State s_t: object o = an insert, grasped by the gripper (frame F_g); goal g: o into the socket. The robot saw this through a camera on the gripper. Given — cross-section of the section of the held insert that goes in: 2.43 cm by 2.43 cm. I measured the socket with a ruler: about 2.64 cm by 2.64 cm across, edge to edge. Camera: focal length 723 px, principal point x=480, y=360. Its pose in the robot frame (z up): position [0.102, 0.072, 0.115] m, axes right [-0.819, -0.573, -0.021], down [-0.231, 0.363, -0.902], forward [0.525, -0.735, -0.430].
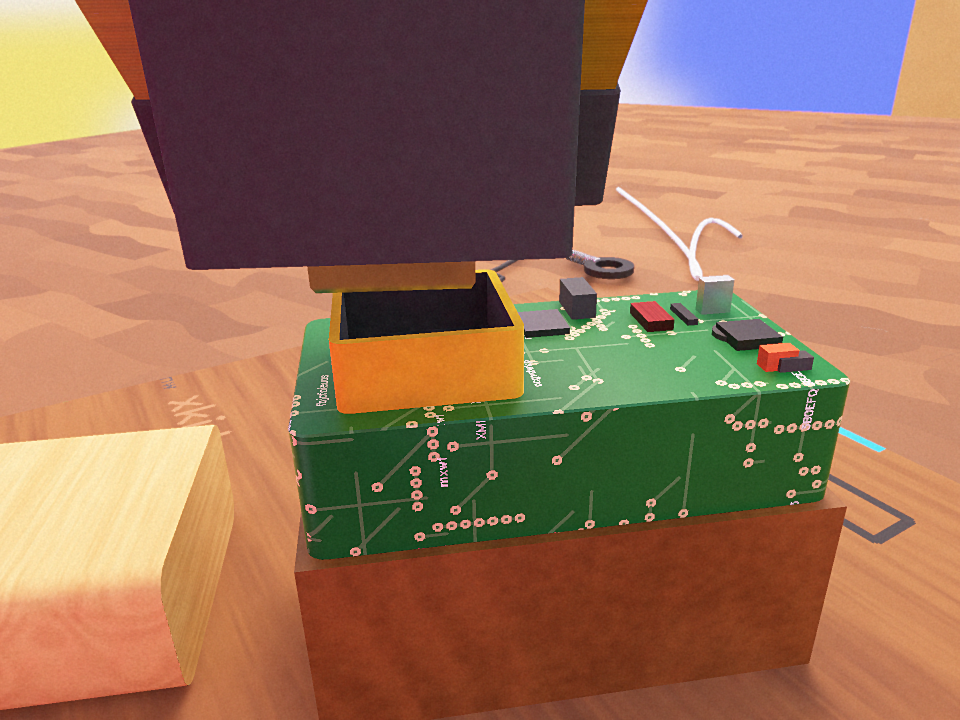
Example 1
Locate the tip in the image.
x=397, y=263

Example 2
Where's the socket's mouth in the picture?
x=421, y=302

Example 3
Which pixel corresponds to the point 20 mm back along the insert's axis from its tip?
x=388, y=137

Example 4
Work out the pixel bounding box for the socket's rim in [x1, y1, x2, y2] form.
[339, 271, 514, 340]

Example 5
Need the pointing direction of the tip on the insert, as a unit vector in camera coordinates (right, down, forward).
[0.01, 0.88, 0.47]

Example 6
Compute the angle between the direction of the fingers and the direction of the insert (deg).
21

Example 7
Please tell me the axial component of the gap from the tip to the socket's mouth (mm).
6.8

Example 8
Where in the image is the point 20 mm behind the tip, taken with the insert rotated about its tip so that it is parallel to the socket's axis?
x=388, y=136

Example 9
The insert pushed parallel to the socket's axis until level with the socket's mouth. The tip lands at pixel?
x=400, y=302

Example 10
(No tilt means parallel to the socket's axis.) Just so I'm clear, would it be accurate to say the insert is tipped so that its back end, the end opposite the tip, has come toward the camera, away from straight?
Yes

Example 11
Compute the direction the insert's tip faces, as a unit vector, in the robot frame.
[0.03, -0.03, -1.00]

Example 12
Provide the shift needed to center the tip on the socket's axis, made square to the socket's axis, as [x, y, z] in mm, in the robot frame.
[-2.9, -2.0, 0.0]

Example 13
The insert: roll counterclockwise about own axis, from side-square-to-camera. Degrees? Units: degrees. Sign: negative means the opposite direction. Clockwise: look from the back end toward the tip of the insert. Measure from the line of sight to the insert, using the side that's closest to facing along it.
-4

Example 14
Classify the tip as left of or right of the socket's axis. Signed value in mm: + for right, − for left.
-3.5

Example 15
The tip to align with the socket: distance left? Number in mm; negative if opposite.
-3.5

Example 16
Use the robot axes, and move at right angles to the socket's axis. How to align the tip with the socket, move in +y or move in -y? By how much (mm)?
2.0 mm -y

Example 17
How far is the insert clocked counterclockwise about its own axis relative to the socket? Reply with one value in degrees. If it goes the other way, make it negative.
-6

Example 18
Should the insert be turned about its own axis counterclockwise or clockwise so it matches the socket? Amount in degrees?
6° counterclockwise

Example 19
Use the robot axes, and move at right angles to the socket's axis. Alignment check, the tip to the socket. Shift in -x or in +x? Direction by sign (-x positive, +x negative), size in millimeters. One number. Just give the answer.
+2.9

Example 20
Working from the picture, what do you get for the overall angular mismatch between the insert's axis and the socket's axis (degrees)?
3
